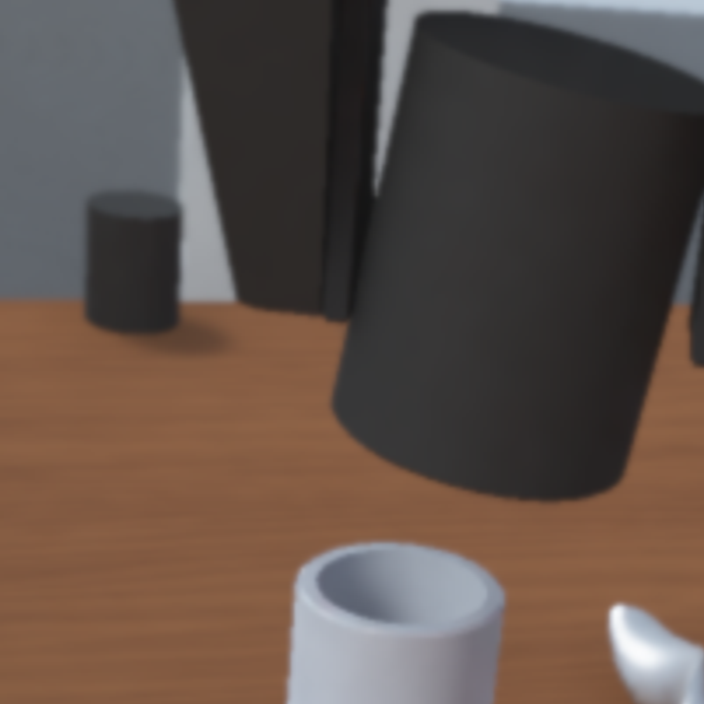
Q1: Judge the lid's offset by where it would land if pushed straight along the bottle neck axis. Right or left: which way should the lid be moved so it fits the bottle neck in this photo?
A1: left
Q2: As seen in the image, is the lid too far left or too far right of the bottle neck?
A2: Too far right
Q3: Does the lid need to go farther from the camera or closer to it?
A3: Closer to the camera, by 3.5 mm.
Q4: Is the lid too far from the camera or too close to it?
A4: Too far from the camera, by 3.5 mm.
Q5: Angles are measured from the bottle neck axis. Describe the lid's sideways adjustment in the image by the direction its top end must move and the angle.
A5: Left, 7°
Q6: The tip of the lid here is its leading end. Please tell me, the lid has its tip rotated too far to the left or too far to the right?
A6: Too far to the left.
